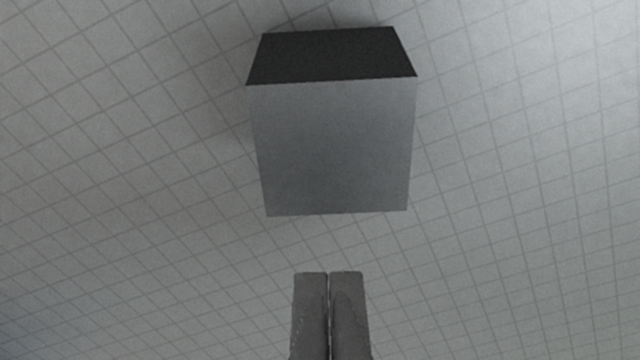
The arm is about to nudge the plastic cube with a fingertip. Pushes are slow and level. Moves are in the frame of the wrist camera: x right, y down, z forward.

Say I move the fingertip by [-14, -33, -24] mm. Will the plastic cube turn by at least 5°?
Yes.

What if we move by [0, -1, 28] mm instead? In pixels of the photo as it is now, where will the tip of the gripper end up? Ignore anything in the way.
[327, 266]

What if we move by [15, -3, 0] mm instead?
[381, 277]
